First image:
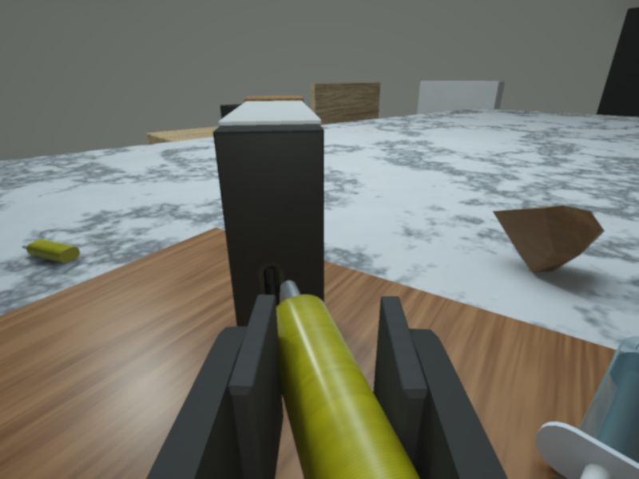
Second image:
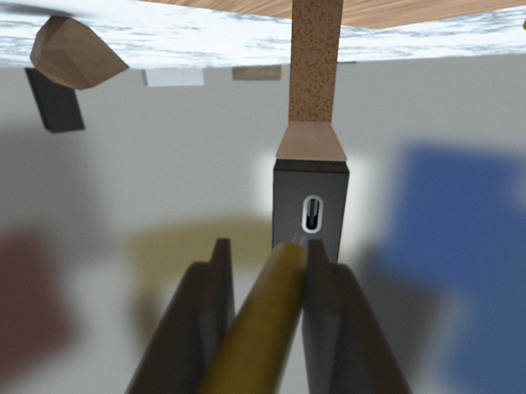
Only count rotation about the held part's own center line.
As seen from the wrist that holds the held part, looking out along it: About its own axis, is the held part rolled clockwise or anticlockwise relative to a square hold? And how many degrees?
clockwise, 3 degrees
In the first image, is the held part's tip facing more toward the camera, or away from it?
away
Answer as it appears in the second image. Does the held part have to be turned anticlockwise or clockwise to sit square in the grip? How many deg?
anticlockwise, 3 degrees
